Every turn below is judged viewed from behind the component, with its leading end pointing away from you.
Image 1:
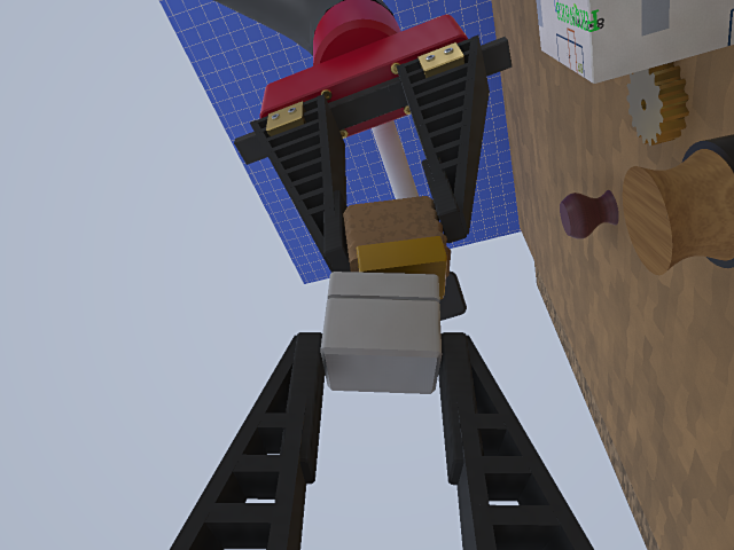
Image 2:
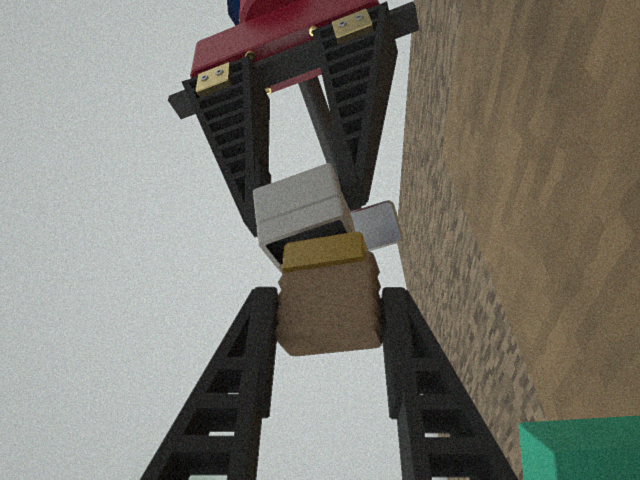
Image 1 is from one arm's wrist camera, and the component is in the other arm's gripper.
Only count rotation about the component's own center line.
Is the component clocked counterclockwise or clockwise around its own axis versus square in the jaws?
Counterclockwise
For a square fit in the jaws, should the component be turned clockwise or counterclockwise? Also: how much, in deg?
16 degrees clockwise
